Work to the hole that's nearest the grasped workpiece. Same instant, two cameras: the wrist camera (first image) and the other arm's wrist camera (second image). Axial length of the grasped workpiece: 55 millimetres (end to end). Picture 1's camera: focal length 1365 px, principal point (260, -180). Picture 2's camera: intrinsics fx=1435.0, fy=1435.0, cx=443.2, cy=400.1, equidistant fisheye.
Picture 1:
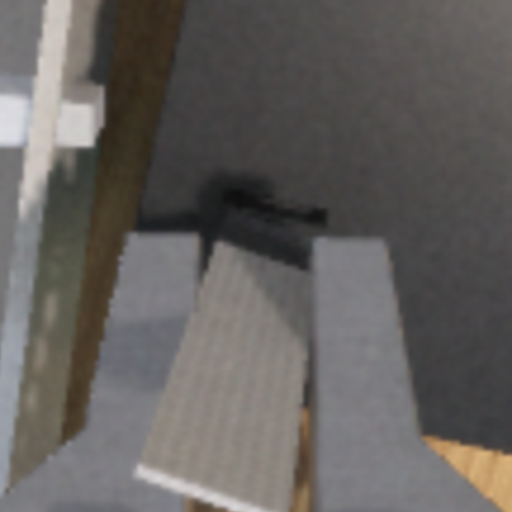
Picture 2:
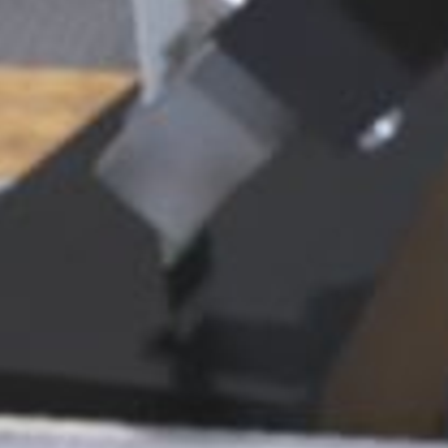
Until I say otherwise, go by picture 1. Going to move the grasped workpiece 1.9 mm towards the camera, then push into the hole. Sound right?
No. Tilt the grasped workpiece's back end 4° right, pivoting on its tip. Turn it 5° counterclockwise, as seen from its back end. Then make that move, and slide it straight in.
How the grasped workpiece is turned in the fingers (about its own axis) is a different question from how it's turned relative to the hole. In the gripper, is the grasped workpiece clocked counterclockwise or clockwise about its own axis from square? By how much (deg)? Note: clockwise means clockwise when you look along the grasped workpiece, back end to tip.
Clockwise, 16°
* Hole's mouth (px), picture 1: (275, 208)
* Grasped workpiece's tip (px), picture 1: (272, 229)
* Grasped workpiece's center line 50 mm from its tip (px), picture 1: (220, 457)
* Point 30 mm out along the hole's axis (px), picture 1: (278, 319)
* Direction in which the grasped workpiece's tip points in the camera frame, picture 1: [0.08, -0.01, 1.00]
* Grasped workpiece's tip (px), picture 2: (195, 320)
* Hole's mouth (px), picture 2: (180, 327)
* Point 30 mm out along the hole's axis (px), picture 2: (159, 80)
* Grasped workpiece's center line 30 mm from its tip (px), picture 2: (168, 79)
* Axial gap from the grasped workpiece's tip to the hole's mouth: 1.0 mm
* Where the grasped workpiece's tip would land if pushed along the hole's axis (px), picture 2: (195, 327)
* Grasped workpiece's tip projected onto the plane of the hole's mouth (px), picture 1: (272, 226)
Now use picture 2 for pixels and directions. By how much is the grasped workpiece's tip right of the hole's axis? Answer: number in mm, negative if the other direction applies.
1.8
